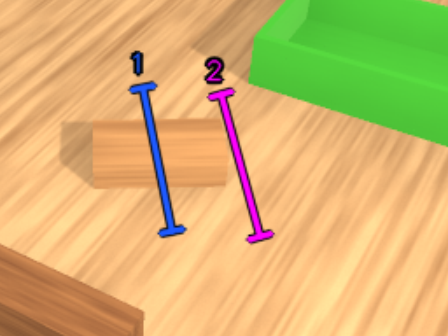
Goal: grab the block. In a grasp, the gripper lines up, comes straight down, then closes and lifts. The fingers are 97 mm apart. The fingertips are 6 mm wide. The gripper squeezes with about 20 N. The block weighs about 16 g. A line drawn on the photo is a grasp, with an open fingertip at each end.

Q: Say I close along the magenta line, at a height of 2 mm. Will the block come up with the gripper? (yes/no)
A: no
